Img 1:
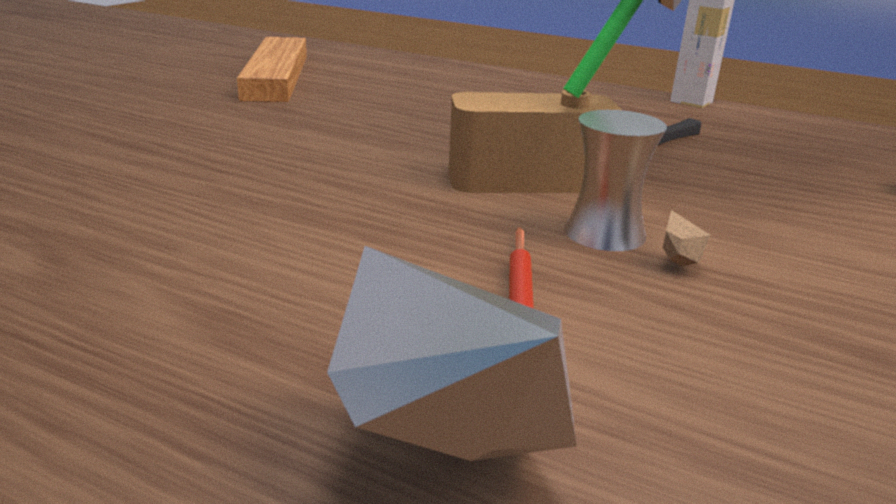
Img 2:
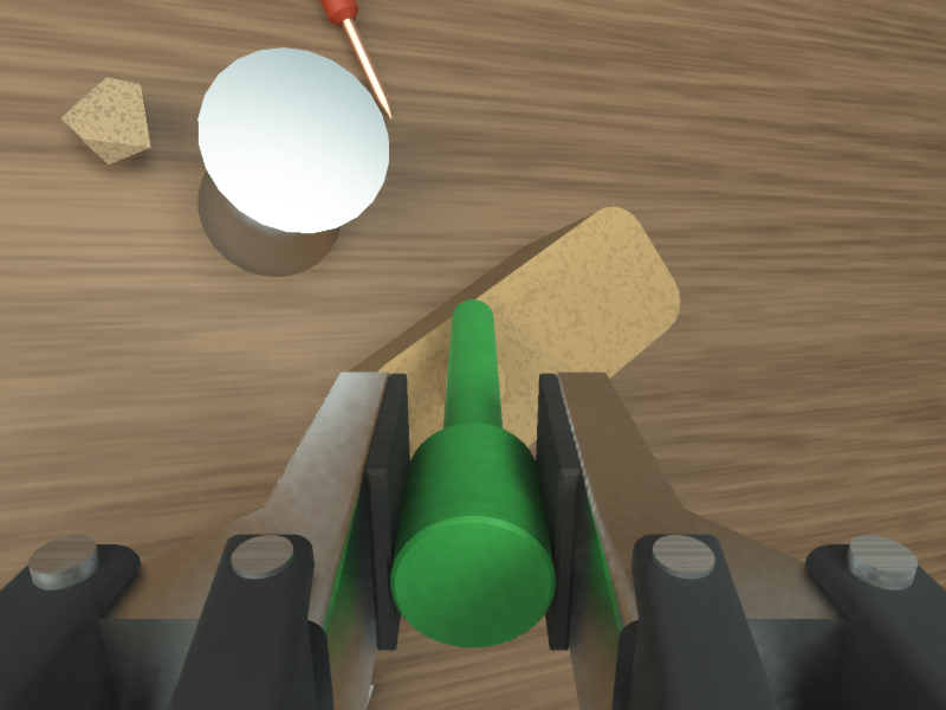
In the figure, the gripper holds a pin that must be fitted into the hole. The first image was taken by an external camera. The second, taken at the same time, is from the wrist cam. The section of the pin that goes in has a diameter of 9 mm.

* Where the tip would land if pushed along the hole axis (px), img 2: x=468, y=320
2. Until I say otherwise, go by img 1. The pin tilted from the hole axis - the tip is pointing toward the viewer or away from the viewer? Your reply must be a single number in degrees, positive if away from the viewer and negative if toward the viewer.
-20
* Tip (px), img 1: x=570, y=93
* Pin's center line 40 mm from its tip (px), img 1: x=618, y=20
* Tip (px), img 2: x=472, y=319
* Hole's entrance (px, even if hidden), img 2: x=477, y=382
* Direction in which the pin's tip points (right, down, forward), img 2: [0.00, -0.38, 0.92]
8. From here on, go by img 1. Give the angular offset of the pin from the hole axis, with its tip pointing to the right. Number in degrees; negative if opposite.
-27
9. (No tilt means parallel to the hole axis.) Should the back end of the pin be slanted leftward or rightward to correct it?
It should be slanted leftward.
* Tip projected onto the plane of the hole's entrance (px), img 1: x=570, y=98
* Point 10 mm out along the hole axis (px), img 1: x=578, y=72
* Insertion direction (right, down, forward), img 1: [-0.04, 0.88, 0.46]
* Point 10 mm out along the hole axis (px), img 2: x=495, y=381
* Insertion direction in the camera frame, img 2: [-0.36, 0.06, 0.93]
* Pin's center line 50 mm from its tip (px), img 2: x=472, y=433
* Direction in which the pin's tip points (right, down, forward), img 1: [-0.54, 0.82, 0.19]
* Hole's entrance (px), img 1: x=576, y=92
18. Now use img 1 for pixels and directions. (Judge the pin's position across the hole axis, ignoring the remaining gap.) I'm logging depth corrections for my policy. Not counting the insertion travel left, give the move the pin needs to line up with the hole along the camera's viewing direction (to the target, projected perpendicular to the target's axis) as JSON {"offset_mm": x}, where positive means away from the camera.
{"offset_mm": 13.3}
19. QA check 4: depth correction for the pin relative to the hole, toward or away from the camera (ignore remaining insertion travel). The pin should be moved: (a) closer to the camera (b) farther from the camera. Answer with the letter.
b
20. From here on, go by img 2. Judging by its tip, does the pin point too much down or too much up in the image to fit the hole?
up
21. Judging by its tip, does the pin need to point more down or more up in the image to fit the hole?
down
